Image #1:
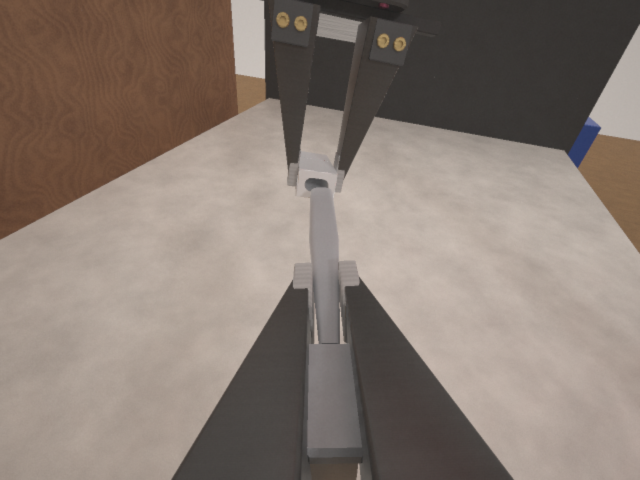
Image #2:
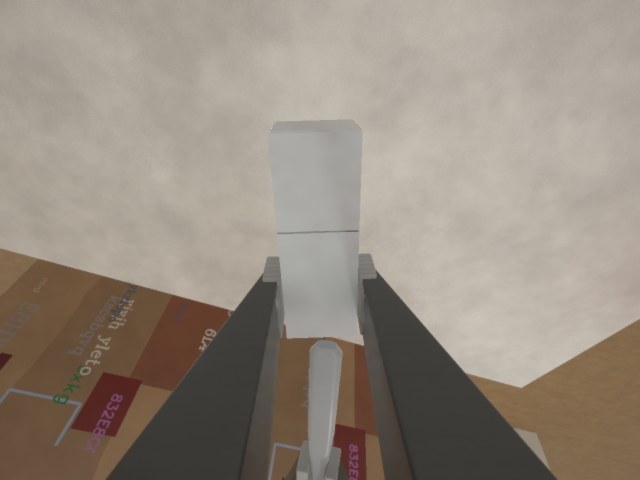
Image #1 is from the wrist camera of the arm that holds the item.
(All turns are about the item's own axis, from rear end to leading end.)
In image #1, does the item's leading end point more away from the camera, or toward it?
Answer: away
